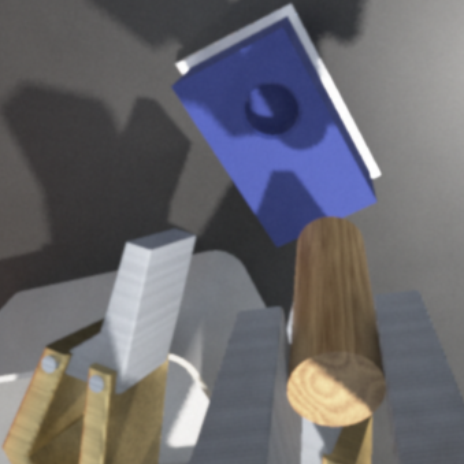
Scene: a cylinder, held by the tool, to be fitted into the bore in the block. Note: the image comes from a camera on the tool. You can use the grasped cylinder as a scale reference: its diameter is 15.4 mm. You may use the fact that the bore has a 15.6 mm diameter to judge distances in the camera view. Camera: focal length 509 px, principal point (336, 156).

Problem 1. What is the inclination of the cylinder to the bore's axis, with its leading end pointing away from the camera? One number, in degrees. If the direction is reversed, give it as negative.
1

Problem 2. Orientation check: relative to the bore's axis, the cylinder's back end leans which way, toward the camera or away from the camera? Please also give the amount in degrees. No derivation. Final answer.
toward, 1 degree

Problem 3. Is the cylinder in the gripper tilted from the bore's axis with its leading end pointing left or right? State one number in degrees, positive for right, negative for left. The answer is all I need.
0

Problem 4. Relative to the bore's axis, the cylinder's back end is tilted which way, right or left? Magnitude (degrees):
0 degrees

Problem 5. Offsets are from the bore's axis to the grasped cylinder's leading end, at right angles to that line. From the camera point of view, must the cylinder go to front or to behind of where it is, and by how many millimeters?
To front, 17.3 mm
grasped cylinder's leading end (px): (330, 245)
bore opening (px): (271, 111)
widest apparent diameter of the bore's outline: 54 px
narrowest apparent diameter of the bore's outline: 51 px
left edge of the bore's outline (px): (244, 108)
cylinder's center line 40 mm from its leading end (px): (336, 381)
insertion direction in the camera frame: [-0.03, -0.40, 0.92]
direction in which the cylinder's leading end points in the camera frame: [-0.03, -0.38, 0.93]
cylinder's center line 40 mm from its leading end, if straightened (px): (336, 385)
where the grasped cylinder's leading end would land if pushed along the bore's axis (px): (327, 171)
